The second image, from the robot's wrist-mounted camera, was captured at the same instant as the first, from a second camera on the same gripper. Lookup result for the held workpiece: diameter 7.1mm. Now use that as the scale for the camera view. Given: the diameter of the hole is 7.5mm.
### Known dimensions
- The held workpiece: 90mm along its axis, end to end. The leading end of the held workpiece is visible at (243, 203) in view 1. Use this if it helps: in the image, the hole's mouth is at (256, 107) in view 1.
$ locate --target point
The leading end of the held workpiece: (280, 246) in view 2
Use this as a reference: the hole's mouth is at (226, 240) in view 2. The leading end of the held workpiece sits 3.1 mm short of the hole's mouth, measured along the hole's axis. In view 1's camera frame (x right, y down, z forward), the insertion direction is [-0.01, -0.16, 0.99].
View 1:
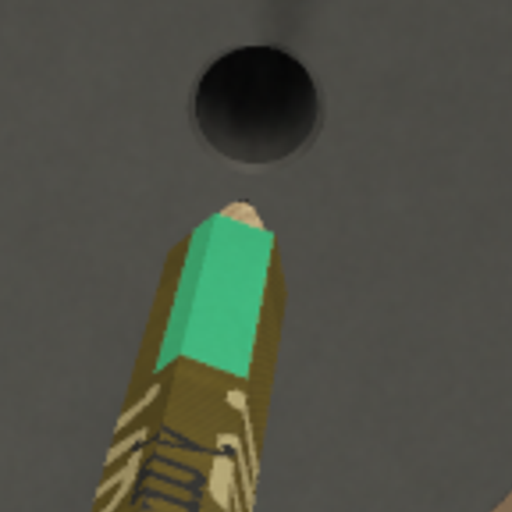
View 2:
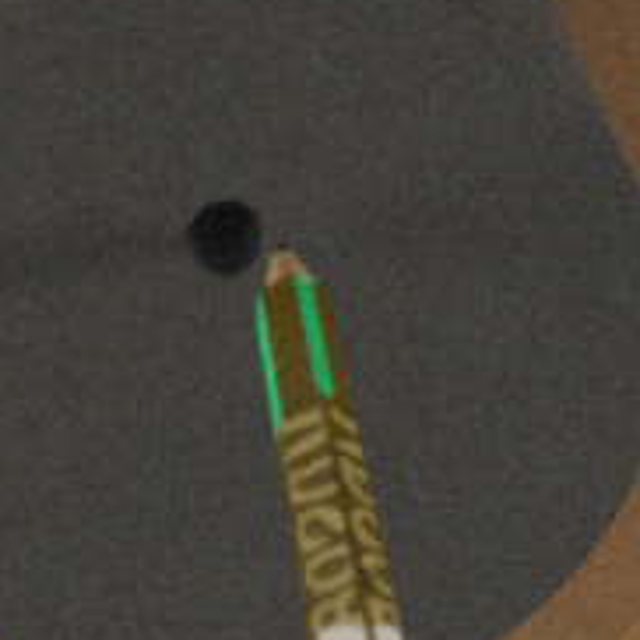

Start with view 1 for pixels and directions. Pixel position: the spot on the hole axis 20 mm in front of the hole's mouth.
(266, 220)
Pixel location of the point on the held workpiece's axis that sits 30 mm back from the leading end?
(195, 416)
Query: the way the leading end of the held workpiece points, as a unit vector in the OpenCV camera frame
[0.09, -0.17, 0.98]
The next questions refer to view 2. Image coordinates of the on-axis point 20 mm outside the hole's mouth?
(235, 333)
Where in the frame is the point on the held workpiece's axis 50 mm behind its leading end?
(340, 562)
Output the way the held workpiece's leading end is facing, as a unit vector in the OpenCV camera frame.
[-0.05, -0.68, 0.73]
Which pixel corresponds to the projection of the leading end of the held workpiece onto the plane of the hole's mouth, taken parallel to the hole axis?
(278, 232)
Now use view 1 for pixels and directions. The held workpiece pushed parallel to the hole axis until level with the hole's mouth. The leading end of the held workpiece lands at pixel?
(242, 186)
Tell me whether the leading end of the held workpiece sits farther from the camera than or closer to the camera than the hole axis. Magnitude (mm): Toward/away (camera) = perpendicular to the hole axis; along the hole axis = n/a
Farther, 4.9 mm
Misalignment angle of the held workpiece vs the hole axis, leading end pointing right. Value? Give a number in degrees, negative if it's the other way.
6
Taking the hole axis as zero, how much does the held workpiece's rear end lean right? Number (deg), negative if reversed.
-6
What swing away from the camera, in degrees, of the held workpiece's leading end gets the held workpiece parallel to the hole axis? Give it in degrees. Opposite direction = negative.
0
